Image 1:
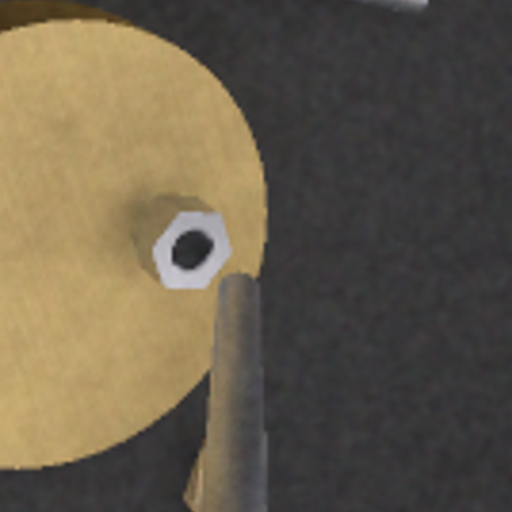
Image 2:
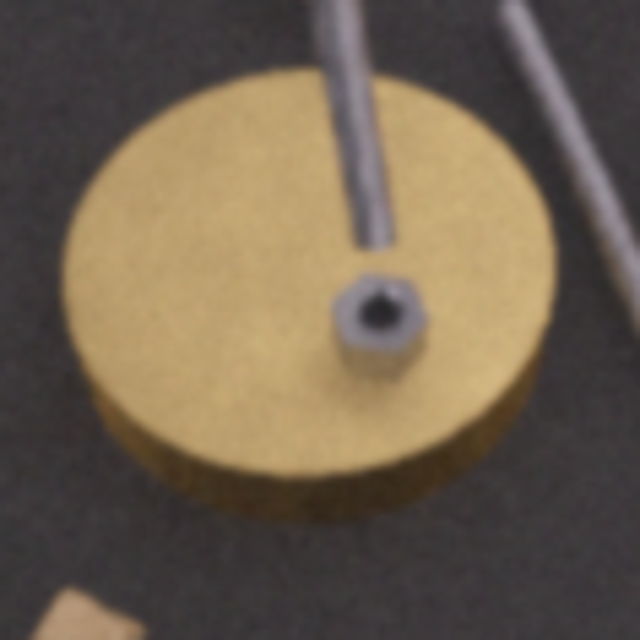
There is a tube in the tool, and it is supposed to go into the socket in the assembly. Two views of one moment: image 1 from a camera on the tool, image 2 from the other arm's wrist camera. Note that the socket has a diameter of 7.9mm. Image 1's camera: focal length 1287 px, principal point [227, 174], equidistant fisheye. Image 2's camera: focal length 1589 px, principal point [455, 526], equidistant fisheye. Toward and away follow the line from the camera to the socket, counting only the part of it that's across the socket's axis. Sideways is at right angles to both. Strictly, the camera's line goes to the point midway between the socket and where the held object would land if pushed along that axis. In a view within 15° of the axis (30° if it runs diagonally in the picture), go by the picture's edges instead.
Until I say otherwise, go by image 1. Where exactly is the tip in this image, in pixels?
[238, 293]
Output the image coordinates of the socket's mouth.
[192, 250]
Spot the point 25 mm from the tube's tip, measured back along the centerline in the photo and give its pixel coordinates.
[237, 343]
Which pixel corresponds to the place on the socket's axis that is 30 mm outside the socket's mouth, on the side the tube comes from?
[274, 315]
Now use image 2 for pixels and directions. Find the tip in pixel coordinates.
[375, 242]
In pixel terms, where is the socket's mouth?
[379, 311]
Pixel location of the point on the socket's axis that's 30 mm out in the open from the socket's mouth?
[379, 202]
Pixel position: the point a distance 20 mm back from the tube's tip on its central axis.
[355, 125]
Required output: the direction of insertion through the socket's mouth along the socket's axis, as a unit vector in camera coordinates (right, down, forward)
[-0.04, 0.44, 0.90]
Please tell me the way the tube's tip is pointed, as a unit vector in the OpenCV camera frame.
[0.13, 0.81, 0.57]
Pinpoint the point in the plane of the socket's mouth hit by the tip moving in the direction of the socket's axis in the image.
[375, 309]
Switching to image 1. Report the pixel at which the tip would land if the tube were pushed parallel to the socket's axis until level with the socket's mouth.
[189, 253]
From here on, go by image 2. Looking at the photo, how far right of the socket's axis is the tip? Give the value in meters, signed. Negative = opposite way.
-0.0007
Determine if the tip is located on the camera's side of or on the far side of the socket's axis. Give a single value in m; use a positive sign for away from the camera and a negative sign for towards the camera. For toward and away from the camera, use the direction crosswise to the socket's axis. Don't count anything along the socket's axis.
0.0004
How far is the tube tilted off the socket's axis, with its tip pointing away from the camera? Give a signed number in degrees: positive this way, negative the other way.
-29
